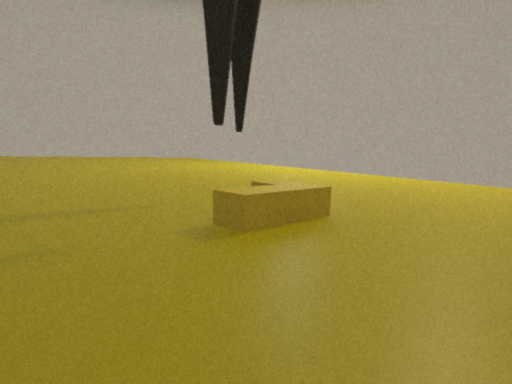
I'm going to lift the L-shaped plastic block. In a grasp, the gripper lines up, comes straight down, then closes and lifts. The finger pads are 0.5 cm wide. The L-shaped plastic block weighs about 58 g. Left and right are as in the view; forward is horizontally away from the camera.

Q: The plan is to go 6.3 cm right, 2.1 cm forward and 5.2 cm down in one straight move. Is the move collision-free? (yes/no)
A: no
